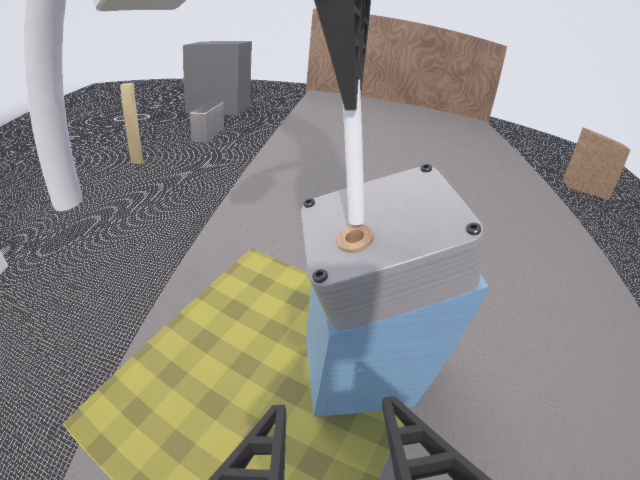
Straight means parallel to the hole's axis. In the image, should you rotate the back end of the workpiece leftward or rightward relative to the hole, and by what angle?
Leftward, 13°
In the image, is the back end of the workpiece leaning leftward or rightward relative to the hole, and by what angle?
Rightward, 13°
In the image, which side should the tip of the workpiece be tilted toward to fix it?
Right
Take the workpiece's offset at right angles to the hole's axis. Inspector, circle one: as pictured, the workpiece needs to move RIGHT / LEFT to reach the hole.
Left
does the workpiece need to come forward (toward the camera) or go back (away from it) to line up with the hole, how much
forward, 5.9 mm
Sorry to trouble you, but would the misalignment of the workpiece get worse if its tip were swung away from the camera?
No
